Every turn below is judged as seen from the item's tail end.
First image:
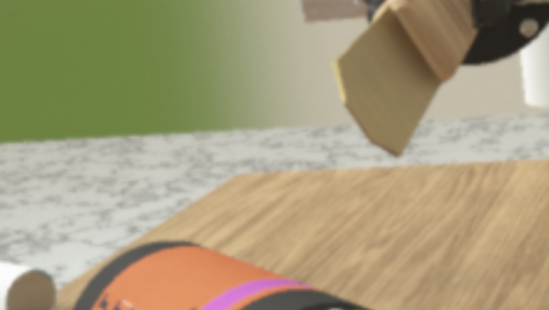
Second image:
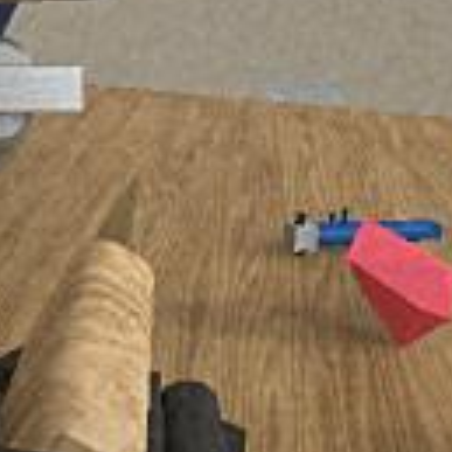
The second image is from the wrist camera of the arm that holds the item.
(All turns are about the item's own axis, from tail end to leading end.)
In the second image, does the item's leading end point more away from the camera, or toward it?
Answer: away
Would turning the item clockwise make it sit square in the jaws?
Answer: no
